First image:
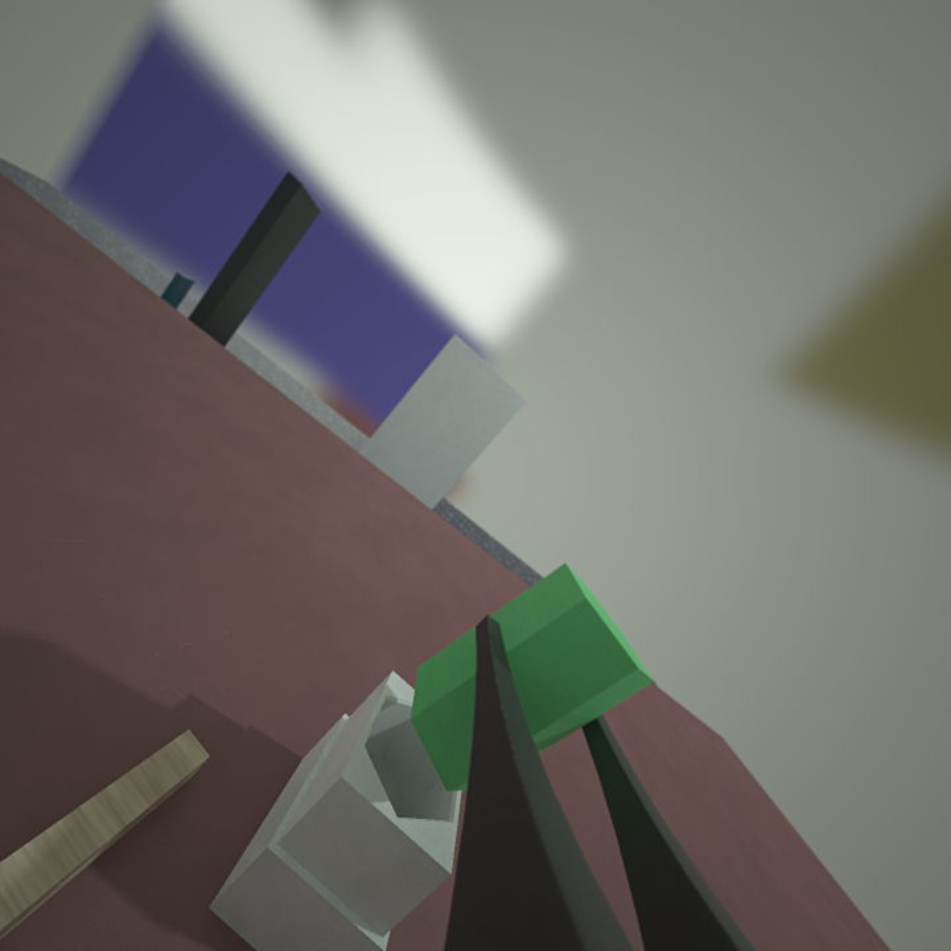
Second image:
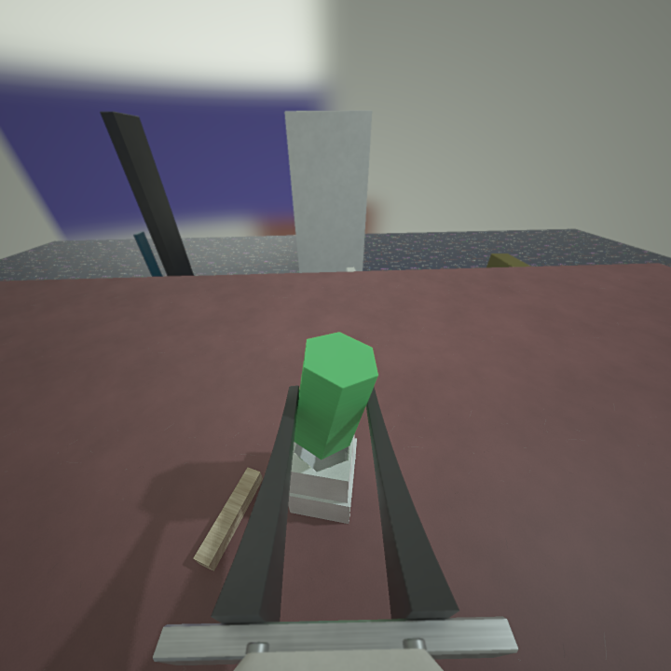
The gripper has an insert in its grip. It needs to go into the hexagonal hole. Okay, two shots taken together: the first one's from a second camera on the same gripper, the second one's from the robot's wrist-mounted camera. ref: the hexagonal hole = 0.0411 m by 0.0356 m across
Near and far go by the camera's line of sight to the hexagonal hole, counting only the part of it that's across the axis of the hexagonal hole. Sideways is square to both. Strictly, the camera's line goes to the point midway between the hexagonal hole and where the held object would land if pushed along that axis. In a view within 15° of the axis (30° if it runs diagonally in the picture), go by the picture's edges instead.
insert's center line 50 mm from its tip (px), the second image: (336, 374)
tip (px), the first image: (449, 724)
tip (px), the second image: (322, 428)
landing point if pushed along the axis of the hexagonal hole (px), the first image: (415, 758)
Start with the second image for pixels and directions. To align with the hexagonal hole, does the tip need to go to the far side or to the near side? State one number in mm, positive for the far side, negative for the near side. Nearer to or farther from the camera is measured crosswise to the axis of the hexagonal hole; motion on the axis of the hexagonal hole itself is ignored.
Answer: 2
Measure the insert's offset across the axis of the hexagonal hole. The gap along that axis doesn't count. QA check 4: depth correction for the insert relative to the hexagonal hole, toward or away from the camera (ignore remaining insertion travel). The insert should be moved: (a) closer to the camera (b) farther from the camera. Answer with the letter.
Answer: b
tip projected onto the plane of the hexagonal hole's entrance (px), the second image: (322, 443)
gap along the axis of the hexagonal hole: 18 mm
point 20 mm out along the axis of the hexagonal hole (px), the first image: (454, 715)
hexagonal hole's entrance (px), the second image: (323, 441)
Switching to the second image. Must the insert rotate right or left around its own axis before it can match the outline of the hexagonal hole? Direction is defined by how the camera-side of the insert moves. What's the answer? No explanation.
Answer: left
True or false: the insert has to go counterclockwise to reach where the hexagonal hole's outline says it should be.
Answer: False.
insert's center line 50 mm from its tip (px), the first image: (572, 641)
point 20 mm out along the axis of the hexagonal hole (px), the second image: (322, 423)
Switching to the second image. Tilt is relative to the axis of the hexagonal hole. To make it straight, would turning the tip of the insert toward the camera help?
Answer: Yes
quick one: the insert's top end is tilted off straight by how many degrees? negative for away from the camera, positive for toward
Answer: +2.3°
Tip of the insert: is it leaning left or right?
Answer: Left.
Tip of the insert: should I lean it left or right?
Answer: Right.
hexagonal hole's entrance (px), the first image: (416, 753)
